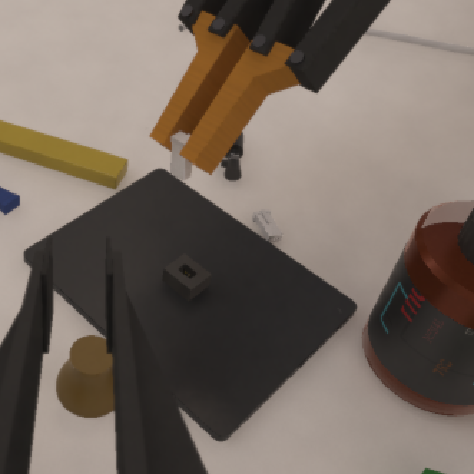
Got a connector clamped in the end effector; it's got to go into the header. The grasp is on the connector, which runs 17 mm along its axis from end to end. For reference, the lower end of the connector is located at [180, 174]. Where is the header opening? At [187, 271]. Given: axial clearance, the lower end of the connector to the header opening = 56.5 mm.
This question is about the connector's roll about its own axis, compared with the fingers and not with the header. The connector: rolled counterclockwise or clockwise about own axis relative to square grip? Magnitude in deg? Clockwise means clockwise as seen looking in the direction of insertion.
Hard to tell from this view: probably between 9.0 degrees clockwise and 19.0 degrees counterclockwise. A closer look or another angle would help.
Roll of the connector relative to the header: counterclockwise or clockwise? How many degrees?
Can't tell exactly from this view: probably between 24.0 degrees clockwise and 4.0 degrees counterclockwise. A closer look or another angle would help.
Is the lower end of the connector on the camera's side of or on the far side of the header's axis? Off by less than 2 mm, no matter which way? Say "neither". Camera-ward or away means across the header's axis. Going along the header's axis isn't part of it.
Camera's side
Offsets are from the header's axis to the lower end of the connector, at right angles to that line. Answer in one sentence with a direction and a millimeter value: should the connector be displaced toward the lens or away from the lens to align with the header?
It should be displaced 3.1 mm away from the lens.
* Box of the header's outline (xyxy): [177, 263, 197, 279]
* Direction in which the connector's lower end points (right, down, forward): [0.02, 0.76, 0.65]
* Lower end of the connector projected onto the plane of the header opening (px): [164, 272]
